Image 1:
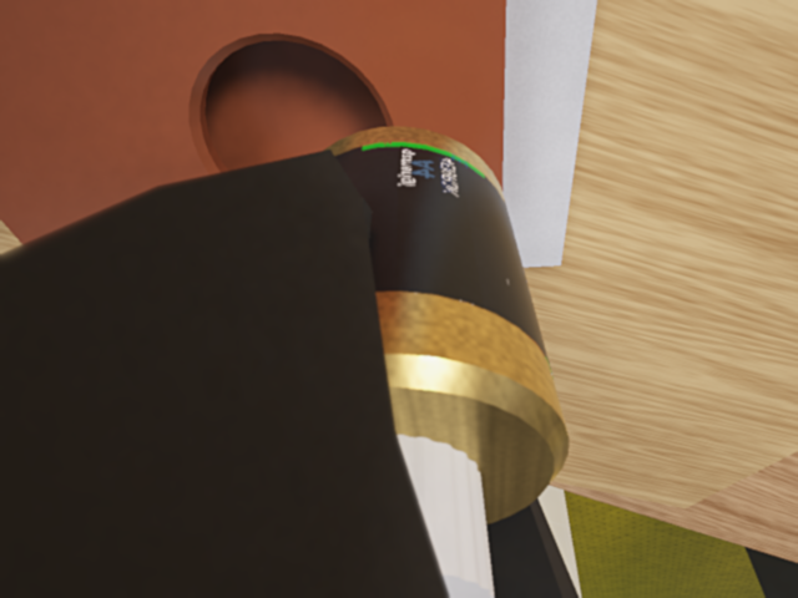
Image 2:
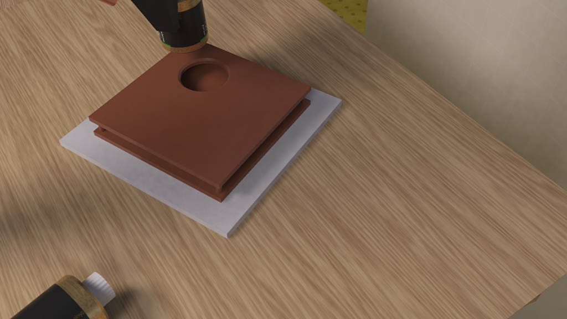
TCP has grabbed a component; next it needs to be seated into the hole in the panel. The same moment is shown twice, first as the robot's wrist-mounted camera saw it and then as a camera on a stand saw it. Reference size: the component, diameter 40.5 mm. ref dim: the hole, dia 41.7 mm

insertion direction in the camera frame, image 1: [0.08, -0.71, 0.70]
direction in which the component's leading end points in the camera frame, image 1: [0.01, -0.70, 0.72]
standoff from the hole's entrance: 20.5 mm
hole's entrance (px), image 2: [204, 74]
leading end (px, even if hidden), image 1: [398, 224]
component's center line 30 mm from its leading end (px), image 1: [394, 345]
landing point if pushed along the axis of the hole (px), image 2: [188, 60]
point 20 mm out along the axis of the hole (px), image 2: [201, 55]
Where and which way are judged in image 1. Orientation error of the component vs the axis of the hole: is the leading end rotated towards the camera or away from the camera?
away
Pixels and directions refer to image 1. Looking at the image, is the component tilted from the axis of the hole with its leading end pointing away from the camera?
yes
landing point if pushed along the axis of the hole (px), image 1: [405, 169]
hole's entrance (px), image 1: [294, 147]
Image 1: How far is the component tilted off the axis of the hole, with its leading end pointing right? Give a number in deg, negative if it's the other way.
-3
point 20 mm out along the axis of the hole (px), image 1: [269, 198]
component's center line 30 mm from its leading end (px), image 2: [178, 10]
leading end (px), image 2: [185, 41]
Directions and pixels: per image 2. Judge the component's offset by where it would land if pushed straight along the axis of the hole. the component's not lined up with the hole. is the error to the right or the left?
to the left
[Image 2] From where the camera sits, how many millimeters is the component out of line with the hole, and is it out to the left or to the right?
11.7 mm, to the left
